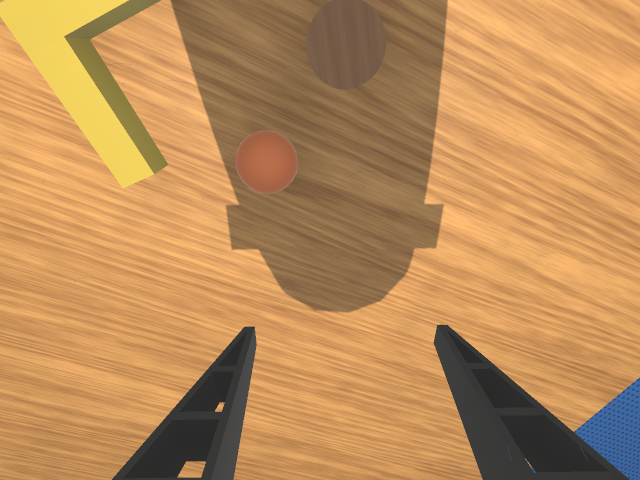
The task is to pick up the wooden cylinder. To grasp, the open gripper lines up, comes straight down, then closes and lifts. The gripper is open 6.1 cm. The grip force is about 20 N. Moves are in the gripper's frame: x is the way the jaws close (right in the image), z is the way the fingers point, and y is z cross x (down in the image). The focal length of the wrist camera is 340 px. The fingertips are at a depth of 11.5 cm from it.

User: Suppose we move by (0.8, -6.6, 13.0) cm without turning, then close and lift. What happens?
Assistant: It slips out as the fingers close.

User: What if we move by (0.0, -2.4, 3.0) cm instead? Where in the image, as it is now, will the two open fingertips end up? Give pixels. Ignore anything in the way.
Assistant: (262, 232) and (420, 231)

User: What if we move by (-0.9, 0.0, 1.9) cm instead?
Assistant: (239, 300) and (396, 299)
